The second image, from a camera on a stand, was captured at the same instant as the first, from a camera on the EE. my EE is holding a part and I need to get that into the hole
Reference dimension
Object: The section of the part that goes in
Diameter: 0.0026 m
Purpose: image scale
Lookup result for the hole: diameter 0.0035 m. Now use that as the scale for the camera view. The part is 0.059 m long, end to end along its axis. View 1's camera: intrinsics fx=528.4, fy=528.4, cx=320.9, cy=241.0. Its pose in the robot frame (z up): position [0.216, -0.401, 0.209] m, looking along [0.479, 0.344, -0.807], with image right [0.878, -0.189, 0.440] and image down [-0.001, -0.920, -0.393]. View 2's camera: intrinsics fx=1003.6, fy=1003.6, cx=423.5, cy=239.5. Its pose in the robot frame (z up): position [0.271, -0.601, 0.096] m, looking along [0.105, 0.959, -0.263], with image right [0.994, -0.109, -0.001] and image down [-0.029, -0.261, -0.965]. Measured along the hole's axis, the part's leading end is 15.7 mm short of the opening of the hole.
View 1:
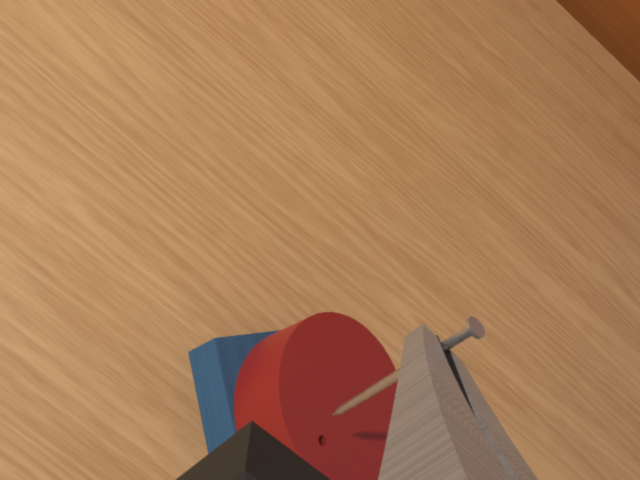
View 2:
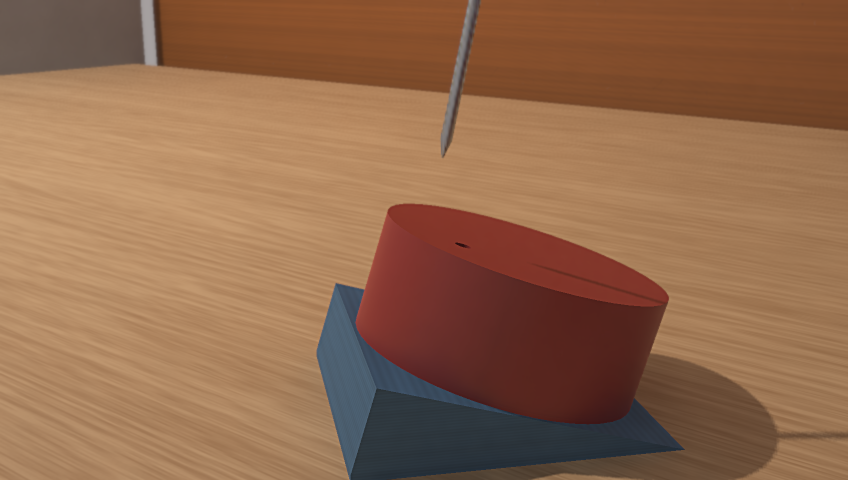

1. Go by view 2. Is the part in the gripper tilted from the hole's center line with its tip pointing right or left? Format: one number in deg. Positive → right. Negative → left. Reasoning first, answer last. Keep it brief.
Tip at (442, 158)
30 mm back along its center line: (471, 17)
If it were straight, that would be at (484, 17)
The difference has a component of 13.1 px left
At about 4.84 px/mm, that's 13.1 / 4.84 = 2.7 mm
Its back end leans asin(2.7 / 30) = 5° that way, so its tip points right
Answer: 5
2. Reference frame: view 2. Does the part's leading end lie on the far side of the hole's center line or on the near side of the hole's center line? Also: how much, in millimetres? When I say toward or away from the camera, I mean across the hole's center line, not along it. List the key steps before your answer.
View 2: tip at (442, 158), hole at (462, 245)
View 1: tip at (332, 414), hole at (322, 440)
Let g be the gap along the axis, d the offset away from view 2's camera, and s the offset to the right in view 2
s ≈ -9.4 mm
In view 2 it looks 16.3 mm out along the axis: 0.98 g + 0.19 d = 16.3
In view 1 it looks -6.5 mm across the axis (down is positive): -0.98 d + 0.22 s = -6.5
Solving: g = 15.8 mm, d = 4.5 mm
Answer: Far side, 4.5 mm
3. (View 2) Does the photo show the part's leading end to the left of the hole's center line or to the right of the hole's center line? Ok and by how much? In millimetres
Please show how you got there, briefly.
Tip at (442, 158), hole at (462, 245)
Gap along the axis ≈ 15.7 mm
Pushed straight in, it lands at (421, 228)
Its miss has a component of 44.8 px left
Scale that way ≈ 4.75 px/mm
Offset = 44.8 / 4.75 = 9.4 mm
Answer: Left, 9.4 mm
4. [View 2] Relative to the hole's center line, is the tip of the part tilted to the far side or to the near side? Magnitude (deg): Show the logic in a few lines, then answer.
If it were straight, the part would be seen about 83° from end-on
It's seen about 93° from end-on
Its back end leans 93 - 83 = 10° to the far side, so its tip points to the near side
Answer: Near side, 10 degrees
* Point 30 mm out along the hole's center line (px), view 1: (389, 424)
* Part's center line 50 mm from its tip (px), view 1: (449, 343)
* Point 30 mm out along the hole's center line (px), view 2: (505, 106)
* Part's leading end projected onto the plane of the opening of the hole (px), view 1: (300, 424)
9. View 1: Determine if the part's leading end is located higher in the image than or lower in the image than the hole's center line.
Higher
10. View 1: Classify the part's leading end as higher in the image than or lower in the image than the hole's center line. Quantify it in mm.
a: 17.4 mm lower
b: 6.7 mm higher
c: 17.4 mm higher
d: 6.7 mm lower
b
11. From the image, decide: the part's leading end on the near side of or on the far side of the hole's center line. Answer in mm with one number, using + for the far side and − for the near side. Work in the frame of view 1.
-8.0
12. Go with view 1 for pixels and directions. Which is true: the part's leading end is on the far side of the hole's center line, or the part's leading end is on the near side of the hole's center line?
Near side
